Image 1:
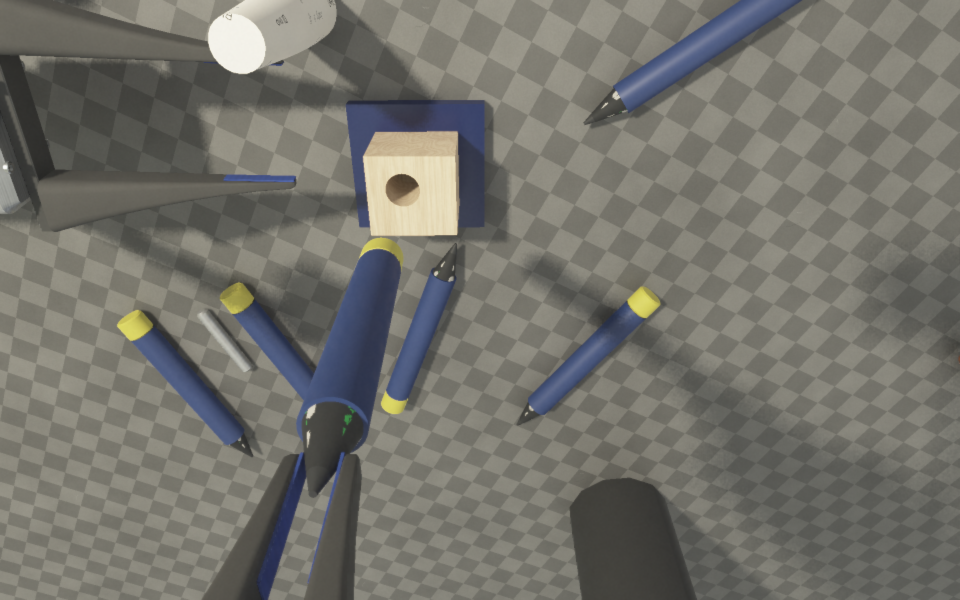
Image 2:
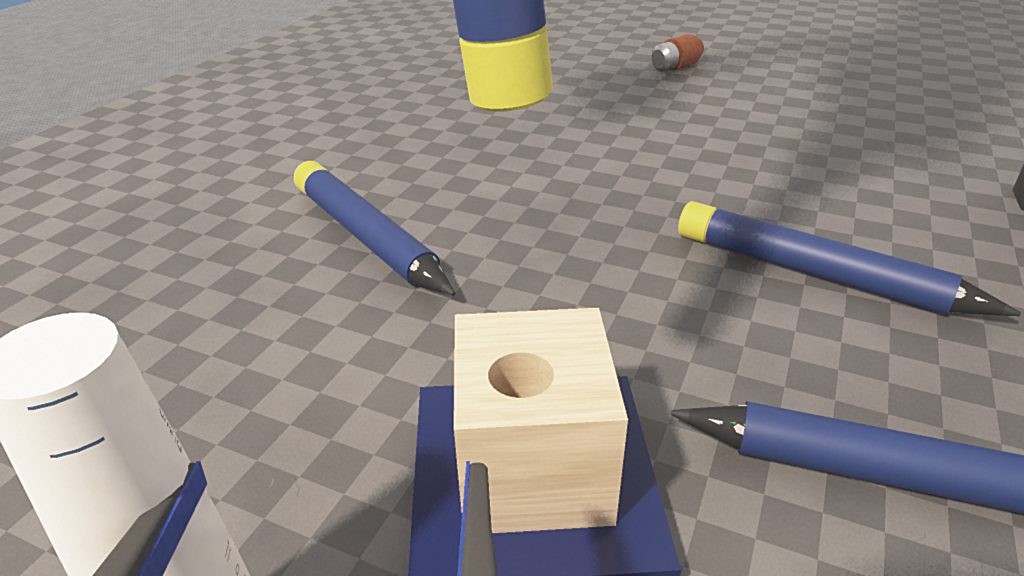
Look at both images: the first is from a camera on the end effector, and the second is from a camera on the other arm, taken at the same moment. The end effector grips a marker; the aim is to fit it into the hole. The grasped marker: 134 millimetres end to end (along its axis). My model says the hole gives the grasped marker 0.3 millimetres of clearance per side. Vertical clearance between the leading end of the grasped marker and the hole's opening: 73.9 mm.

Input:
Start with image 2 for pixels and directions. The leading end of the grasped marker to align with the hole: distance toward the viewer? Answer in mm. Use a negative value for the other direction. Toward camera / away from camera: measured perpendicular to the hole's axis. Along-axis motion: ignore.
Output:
0.0
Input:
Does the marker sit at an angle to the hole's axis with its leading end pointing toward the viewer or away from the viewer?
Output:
Toward
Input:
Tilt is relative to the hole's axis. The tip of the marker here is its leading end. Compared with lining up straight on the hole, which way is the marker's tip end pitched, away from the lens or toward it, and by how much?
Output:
Toward the lens, 1.9°
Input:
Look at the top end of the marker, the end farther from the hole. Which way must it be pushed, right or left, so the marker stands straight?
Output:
Right
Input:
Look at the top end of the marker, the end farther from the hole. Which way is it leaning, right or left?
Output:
Left
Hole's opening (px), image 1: (402, 190)
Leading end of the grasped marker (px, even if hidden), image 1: (382, 256)
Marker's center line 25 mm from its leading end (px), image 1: (375, 281)
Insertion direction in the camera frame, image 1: [0.00, -0.52, 0.86]
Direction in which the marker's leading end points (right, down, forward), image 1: [-0.04, -0.41, 0.91]
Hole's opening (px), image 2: (520, 374)
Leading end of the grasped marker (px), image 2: (511, 97)
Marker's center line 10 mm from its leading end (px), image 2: (504, 46)
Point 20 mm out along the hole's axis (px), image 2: (520, 313)
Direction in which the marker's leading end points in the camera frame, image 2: [0.13, 0.82, 0.56]
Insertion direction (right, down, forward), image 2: [0.02, 0.81, 0.59]
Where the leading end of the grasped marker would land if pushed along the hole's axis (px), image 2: (516, 374)
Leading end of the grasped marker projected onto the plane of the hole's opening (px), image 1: (402, 188)
